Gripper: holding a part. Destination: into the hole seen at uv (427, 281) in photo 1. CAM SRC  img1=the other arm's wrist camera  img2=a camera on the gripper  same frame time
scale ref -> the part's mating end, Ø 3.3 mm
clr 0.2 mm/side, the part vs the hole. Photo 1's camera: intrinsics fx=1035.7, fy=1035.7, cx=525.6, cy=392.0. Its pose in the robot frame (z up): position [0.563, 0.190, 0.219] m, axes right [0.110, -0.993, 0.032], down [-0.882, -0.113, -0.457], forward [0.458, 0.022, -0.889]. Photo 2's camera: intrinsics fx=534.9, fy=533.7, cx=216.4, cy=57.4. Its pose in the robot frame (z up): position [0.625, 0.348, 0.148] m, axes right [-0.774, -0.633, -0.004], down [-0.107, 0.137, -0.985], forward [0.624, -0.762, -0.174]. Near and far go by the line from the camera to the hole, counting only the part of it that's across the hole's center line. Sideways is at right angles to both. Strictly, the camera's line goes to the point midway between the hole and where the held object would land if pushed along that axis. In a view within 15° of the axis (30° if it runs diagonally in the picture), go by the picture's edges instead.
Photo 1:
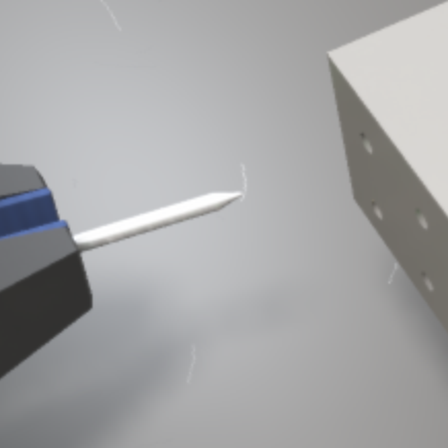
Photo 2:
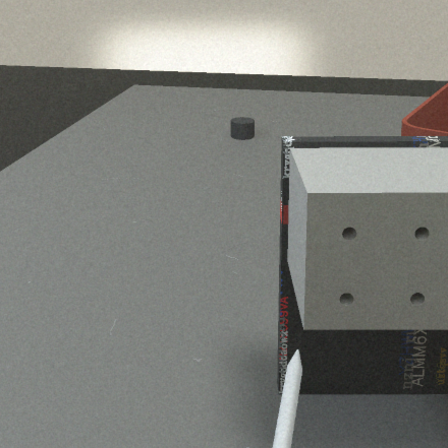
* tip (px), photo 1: (241,193)
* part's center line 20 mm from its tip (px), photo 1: (139,225)
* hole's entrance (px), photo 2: (417,299)
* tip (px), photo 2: (297,350)
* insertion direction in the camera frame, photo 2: [0.00, -0.17, 0.98]
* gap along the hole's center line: 20 mm
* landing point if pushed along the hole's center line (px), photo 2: (286,296)
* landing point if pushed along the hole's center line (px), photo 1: (336,150)

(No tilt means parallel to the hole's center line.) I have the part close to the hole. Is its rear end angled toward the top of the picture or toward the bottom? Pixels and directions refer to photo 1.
Top

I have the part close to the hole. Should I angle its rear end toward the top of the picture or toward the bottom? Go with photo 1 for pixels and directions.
Bottom

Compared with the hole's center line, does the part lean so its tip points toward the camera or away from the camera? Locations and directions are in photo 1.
toward

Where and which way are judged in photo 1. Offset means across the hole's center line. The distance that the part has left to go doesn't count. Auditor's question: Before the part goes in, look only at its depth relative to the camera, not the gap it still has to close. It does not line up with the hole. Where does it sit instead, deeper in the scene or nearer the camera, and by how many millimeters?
Deeper in the scene, 19 mm

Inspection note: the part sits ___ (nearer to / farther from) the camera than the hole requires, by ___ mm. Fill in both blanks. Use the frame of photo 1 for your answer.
Farther from, 19 mm

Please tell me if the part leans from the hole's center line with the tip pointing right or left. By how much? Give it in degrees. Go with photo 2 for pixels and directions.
17 deg right
